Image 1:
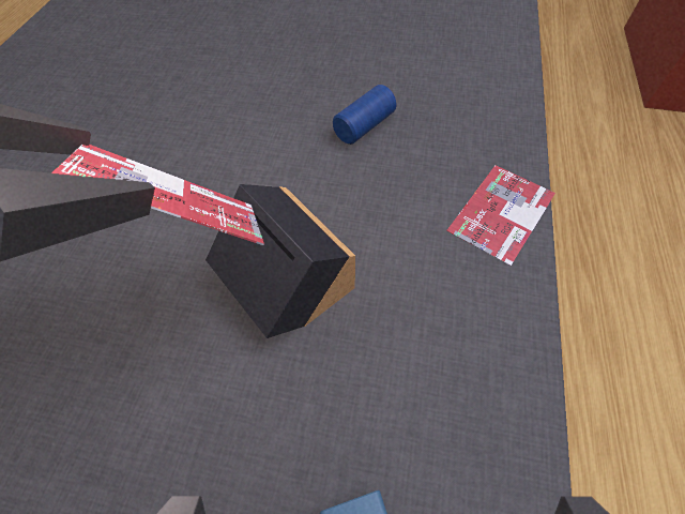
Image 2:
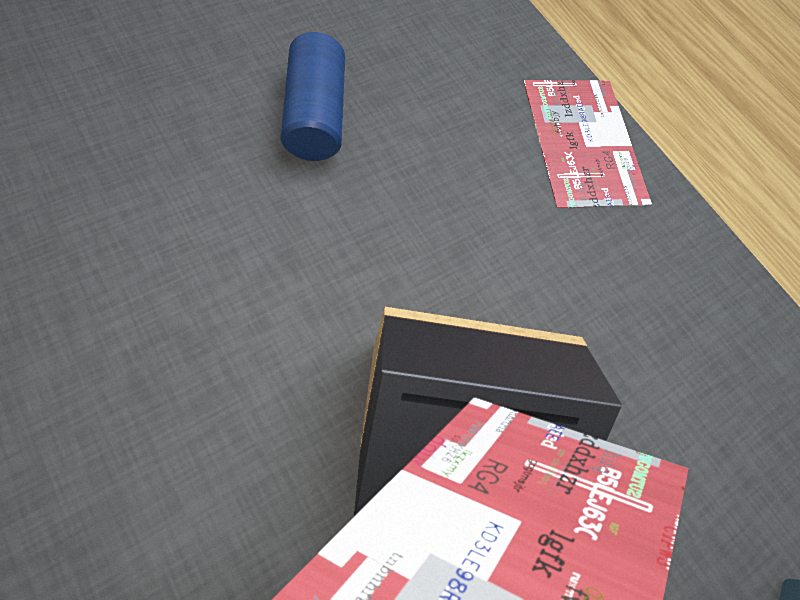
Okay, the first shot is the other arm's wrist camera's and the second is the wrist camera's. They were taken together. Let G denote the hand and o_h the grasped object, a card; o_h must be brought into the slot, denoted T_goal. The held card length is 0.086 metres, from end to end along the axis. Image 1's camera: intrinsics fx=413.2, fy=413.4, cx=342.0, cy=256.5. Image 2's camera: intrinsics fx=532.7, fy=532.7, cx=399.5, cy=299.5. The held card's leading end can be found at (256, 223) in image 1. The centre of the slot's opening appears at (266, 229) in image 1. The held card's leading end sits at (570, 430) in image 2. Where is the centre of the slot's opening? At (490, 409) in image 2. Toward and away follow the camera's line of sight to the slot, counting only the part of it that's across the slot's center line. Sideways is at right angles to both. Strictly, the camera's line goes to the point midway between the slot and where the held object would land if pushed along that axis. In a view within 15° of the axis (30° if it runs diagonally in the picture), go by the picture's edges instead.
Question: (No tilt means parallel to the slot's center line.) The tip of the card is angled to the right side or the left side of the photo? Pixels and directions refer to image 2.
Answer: It is angled to the right side.
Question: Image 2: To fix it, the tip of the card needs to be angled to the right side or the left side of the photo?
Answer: It needs to be angled to the left side.
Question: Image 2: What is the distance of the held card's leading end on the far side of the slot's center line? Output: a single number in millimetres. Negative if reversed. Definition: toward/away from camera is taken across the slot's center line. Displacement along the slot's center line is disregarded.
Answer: -6.4
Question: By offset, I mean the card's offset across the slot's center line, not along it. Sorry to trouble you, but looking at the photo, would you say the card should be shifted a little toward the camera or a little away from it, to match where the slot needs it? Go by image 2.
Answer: away
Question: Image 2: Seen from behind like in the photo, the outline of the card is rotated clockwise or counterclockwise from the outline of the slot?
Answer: counterclockwise
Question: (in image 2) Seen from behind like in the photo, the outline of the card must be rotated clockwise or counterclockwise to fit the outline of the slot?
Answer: clockwise
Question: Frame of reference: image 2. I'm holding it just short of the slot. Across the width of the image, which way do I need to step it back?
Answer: To the left.
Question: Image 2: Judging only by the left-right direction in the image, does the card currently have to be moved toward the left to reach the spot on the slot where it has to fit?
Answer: Yes
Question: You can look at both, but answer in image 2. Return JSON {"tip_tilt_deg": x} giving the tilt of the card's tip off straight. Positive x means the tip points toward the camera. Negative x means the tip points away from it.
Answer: {"tip_tilt_deg": -18.8}
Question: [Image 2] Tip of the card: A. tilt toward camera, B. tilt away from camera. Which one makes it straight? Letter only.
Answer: A
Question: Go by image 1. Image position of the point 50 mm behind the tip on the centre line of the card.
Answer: (157, 187)
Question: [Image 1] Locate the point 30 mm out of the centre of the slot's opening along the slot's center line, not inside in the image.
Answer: (225, 230)
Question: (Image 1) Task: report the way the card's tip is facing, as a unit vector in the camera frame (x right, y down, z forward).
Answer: [0.84, 0.30, 0.45]
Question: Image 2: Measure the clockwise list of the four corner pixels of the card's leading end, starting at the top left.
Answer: (479, 399), (681, 465), (681, 468), (478, 401)
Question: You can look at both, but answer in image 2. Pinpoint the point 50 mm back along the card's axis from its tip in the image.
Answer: (493, 561)
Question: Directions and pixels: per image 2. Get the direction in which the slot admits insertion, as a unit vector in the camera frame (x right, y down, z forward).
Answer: [0.00, -0.44, 0.90]
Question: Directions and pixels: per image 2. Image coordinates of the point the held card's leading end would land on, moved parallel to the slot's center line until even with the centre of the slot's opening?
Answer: (546, 375)
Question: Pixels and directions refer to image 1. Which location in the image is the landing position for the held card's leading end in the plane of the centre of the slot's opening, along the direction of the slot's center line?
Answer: (290, 222)
